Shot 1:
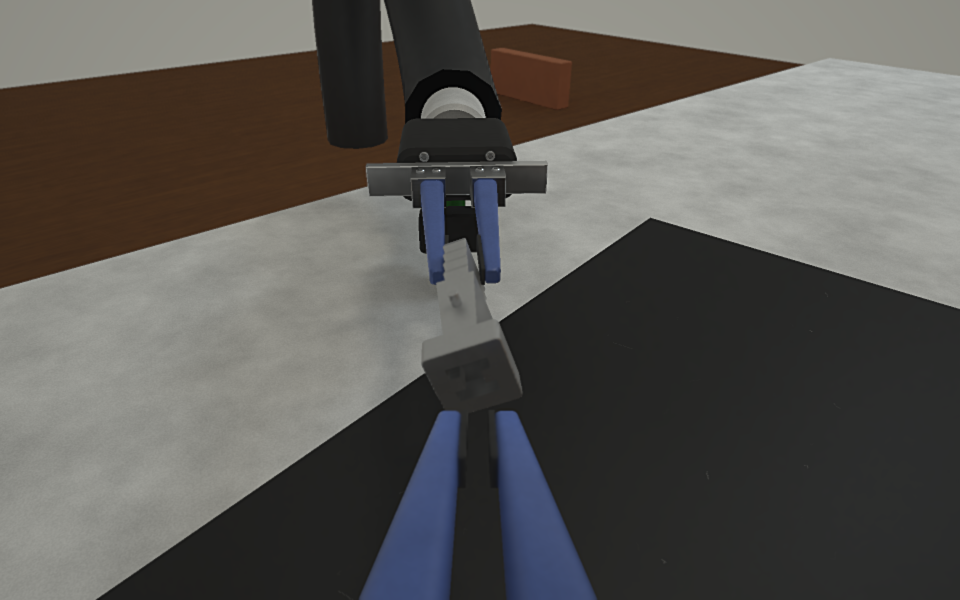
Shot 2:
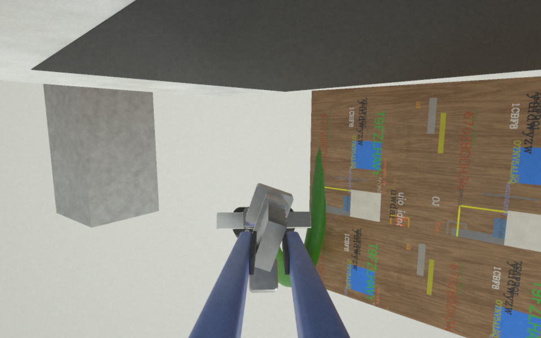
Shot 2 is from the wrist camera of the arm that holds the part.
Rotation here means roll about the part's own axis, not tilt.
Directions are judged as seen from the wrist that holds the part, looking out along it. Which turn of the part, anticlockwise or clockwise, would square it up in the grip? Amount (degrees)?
anticlockwise, 19°

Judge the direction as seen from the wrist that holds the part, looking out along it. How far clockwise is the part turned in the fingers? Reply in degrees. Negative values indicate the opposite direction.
19

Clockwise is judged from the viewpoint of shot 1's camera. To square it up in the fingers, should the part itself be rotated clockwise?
yes
